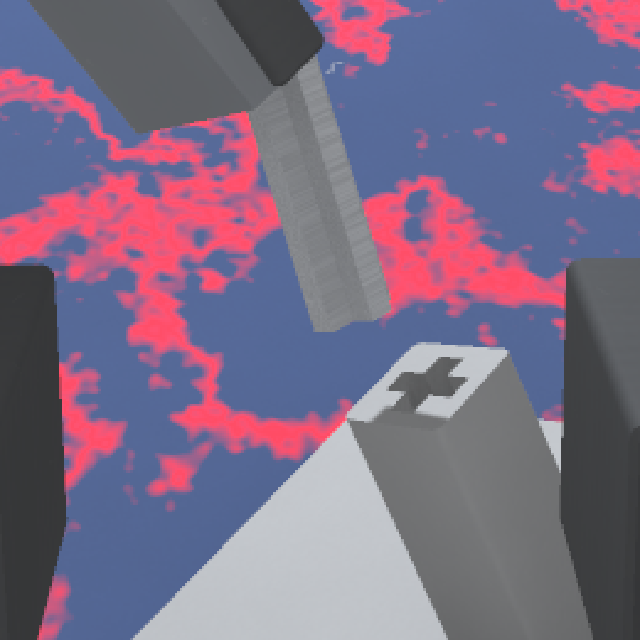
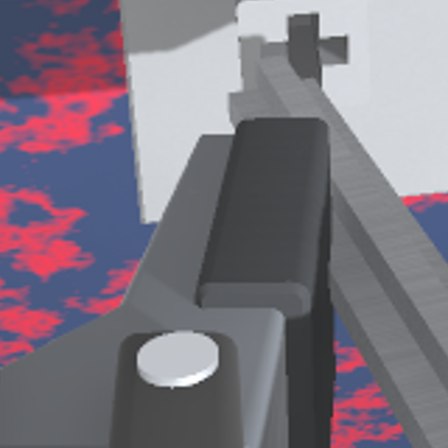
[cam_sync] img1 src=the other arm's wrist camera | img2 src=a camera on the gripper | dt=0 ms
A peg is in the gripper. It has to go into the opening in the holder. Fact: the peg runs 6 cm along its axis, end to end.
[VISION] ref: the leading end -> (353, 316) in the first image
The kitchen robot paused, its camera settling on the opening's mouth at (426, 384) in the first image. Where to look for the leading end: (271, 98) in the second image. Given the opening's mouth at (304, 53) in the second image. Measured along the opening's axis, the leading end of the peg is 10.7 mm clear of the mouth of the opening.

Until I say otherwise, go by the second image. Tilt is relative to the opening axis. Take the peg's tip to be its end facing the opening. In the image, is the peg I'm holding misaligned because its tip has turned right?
No
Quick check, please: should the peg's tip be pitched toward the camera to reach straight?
Yes
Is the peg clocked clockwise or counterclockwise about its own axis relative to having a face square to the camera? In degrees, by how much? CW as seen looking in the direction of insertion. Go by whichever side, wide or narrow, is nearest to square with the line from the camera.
clockwise, 26 deg
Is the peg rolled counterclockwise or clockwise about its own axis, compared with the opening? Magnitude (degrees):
clockwise, 1 deg
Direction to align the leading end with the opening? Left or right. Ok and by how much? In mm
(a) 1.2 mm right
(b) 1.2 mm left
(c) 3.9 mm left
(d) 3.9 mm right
d
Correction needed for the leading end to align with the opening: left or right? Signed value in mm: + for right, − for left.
+3.9
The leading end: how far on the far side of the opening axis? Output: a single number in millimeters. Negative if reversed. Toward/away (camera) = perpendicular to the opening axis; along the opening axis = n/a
-1.6
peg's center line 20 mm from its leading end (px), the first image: (294, 124)
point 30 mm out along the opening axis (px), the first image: (311, 126)
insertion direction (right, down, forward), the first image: [0.39, 0.90, 0.18]
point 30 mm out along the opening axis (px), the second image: (331, 221)
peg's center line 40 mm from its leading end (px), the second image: (416, 325)
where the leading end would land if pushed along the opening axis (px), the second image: (265, 45)
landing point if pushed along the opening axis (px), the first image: (394, 406)
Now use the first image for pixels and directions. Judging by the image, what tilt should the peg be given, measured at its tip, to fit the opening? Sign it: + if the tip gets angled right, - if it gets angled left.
7°
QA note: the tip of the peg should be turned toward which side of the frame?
Right
